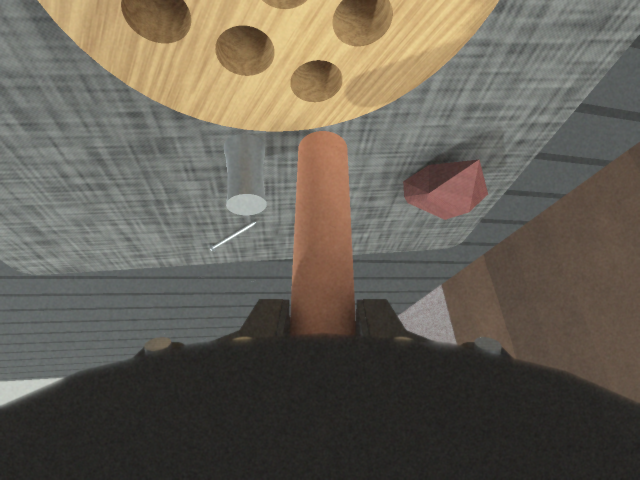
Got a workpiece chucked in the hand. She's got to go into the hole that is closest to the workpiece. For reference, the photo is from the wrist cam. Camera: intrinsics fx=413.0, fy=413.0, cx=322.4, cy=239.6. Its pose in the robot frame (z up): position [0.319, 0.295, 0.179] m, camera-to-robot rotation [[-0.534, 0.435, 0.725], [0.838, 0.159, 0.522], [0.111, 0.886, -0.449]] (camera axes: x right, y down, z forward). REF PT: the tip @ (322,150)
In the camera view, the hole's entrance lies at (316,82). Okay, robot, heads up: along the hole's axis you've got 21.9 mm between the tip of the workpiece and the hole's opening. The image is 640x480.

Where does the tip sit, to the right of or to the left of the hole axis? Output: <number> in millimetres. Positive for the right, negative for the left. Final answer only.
-1.1
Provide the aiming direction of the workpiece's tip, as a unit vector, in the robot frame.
[0.05, 0.16, -0.98]
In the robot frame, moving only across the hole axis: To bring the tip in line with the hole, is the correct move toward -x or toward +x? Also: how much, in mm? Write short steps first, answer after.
Move to the right ≈ 1.1 mm, along [-0.62, 0.79, 0.00]
Move away from the viewer ≈ -8.3 mm, along [0.79, 0.62, 0.00]
x: 1.1 × -0.62 + -8.3 × 0.79 = -7.2 mm
Final answer: -x, 7.2 mm
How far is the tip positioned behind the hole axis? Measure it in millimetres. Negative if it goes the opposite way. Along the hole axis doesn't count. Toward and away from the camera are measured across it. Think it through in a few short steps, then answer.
Tip at (322,150), hole at (316,82)
Gap along the axis ≈ 21.9 mm
Pushed straight in, it lands at (315,101)
Its miss has a component of 18.5 px away from the viewer
Scale that way ≈ 2.24 px/mm
Offset = 18.5 / 2.24 = 8.3 mm
Final answer: 8.3
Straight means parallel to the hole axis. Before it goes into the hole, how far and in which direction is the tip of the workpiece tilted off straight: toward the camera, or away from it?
8° away from the camera
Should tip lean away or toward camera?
toward
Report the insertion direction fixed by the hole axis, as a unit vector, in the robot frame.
[0.00, 0.00, -1.00]
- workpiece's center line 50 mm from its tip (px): (322,284)
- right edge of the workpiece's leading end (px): (347,148)
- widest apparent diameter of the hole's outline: 53 px
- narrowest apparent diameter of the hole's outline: 41 px
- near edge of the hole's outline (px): (313,60)
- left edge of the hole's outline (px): (290,86)
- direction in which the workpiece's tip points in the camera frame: [0.00, -0.82, 0.57]
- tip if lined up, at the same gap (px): (324,132)
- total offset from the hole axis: 8.4 mm
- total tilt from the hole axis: 10°
